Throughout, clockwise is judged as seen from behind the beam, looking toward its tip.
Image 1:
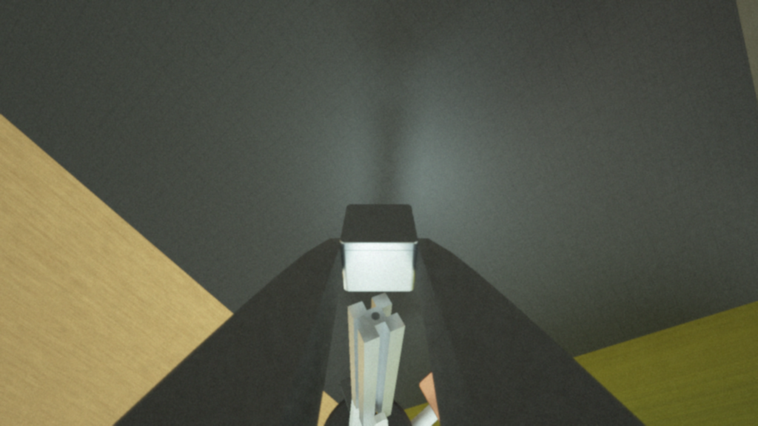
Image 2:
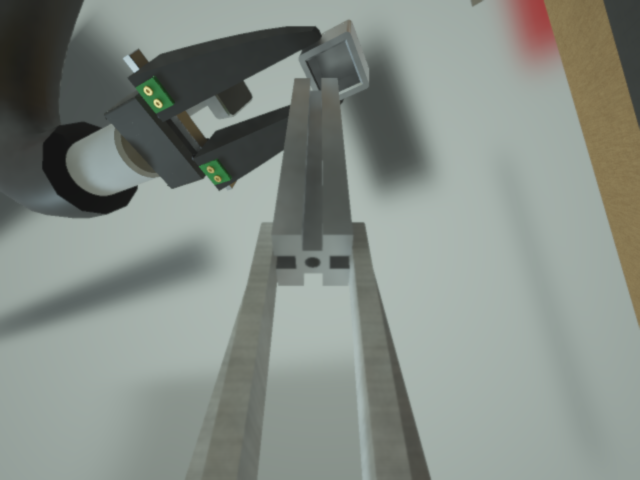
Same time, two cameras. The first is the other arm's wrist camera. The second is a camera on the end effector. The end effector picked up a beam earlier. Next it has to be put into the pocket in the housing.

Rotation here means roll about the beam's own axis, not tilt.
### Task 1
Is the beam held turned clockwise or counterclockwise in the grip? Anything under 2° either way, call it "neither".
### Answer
neither
